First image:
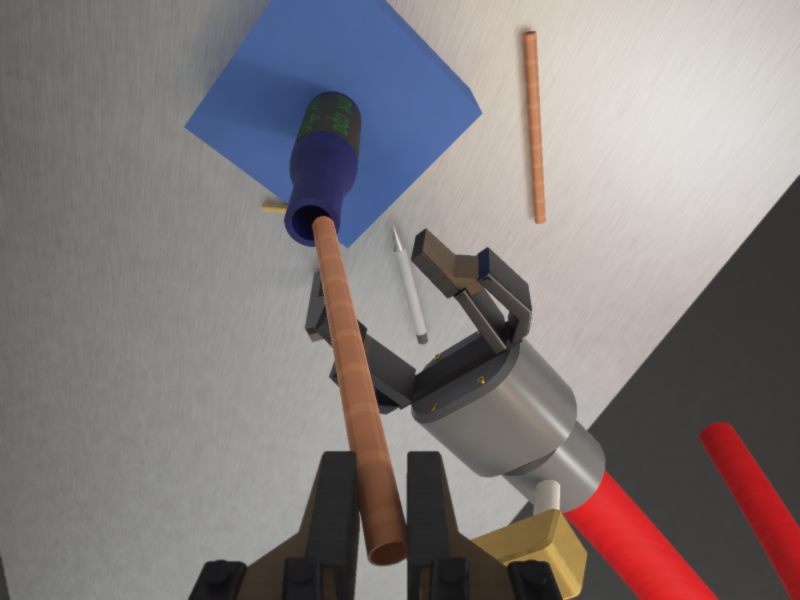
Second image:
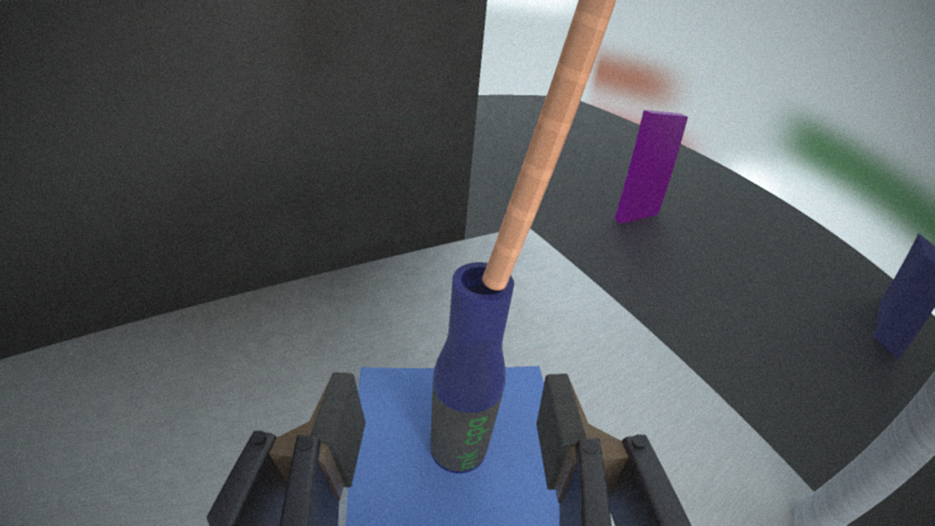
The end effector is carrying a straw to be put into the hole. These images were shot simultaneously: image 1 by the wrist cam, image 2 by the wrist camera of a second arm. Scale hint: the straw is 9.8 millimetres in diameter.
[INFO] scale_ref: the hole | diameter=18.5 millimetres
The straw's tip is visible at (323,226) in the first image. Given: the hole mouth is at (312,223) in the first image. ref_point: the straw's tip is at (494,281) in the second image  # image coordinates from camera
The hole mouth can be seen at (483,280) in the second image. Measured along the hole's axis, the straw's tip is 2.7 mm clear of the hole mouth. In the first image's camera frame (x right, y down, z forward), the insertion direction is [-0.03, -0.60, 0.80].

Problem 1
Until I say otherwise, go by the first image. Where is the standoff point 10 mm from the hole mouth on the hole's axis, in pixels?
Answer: (309,234)
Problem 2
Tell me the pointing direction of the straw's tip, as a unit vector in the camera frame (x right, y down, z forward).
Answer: [-0.21, -0.57, 0.80]
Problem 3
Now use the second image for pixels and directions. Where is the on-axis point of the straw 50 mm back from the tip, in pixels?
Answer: (536,171)
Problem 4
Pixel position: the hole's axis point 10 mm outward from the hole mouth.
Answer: (486,260)
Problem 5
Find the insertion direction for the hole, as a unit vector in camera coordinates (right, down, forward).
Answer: [-0.08, 0.81, 0.59]
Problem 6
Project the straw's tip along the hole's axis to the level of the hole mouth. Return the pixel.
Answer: (493,286)
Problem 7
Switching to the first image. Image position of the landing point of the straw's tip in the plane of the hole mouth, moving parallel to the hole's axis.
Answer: (323,223)
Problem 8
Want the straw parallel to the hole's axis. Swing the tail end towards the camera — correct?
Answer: No
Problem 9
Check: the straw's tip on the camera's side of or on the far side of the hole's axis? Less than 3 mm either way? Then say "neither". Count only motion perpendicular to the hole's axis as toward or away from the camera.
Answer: neither
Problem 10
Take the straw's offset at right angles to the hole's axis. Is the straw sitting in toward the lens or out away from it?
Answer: in
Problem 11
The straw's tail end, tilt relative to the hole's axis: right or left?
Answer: Right
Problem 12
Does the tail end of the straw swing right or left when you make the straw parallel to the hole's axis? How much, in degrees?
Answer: Left, 9.4 deg
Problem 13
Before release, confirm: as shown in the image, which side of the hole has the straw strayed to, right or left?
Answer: Right
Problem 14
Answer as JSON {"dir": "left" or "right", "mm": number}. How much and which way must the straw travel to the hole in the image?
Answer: {"dir": "left", "mm": 5.1}
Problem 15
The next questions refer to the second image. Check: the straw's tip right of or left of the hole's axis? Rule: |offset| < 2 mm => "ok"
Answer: Right
